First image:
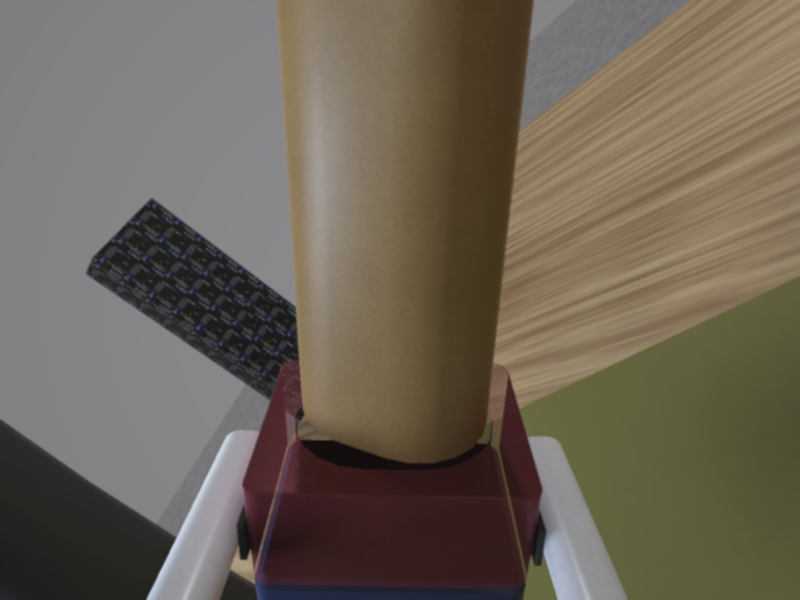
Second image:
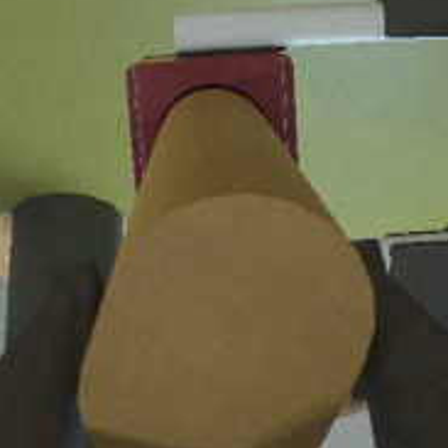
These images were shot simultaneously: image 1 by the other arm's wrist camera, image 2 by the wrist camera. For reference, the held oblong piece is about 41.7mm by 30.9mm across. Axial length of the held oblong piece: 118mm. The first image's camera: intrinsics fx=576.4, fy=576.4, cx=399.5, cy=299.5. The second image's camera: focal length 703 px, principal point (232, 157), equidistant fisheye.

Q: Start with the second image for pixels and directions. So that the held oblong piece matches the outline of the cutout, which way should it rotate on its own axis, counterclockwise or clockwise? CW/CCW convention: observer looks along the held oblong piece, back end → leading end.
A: counterclockwise
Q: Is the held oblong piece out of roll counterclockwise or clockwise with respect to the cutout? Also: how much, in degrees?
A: 25 degrees clockwise
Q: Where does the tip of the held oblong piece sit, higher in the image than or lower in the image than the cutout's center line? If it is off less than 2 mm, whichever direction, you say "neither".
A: neither
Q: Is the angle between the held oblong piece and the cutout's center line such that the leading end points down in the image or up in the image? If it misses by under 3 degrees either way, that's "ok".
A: ok
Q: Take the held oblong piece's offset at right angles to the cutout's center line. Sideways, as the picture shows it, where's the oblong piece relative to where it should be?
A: Too far left
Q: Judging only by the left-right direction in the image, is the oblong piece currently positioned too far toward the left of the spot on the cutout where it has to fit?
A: Yes
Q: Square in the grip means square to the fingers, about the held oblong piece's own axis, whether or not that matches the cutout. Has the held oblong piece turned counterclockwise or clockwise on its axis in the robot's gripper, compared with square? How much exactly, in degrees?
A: 25 degrees clockwise
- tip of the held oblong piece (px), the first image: (393, 407)
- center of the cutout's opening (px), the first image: (394, 417)
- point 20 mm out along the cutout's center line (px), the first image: (395, 339)
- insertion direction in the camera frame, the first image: [-0.02, 0.89, 0.45]
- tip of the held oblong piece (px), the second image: (207, 163)
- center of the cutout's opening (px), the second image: (215, 161)
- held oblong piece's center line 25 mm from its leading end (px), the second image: (209, 184)
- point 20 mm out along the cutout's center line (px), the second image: (218, 177)
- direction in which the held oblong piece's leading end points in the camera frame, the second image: [-0.05, -0.19, 0.98]
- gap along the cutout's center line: 1 mm
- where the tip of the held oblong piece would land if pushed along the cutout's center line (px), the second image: (207, 162)
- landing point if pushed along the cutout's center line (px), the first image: (393, 410)
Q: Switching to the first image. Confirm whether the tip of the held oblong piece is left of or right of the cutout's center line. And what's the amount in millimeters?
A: 0 mm
